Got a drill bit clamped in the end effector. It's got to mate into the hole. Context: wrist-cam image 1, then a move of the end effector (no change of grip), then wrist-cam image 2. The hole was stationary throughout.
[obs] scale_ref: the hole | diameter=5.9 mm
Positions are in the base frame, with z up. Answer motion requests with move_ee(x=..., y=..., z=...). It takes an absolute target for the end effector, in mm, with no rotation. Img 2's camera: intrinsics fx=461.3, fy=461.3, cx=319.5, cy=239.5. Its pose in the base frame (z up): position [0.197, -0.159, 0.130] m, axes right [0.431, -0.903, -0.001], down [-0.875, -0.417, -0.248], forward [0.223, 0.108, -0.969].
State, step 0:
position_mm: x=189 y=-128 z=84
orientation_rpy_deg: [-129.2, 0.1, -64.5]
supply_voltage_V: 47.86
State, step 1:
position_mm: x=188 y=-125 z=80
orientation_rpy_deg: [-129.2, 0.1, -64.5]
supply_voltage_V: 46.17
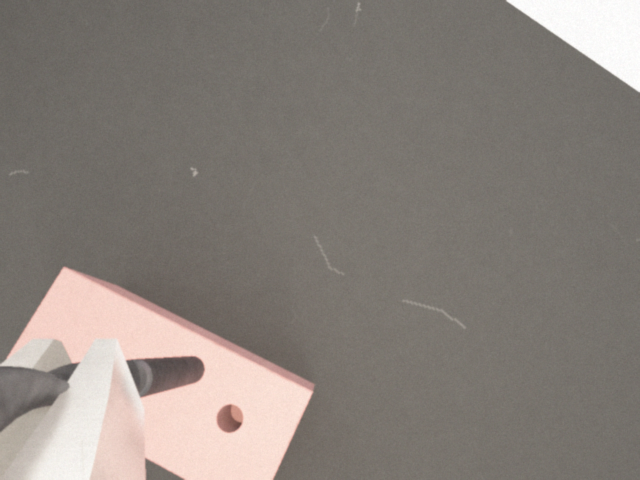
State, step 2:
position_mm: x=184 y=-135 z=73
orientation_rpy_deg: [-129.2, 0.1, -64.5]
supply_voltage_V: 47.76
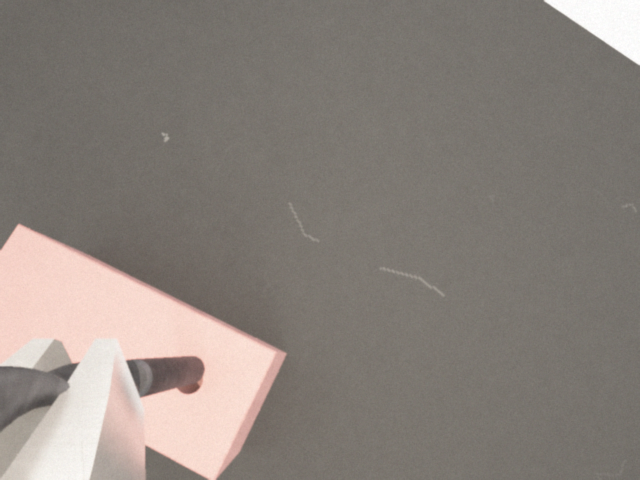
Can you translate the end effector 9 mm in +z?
move_ee(x=184, y=-135, z=82)

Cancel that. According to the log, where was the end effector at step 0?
x=189 y=-128 z=84
